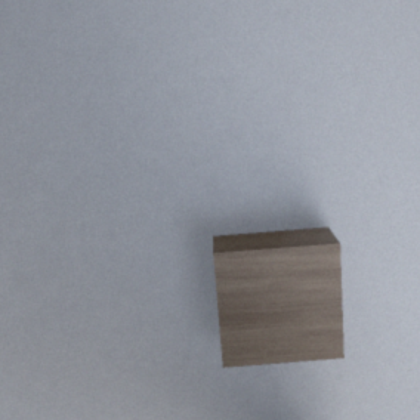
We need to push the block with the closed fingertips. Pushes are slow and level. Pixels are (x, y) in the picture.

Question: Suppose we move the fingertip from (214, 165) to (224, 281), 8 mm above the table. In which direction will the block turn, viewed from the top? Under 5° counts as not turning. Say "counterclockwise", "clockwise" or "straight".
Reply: counterclockwise
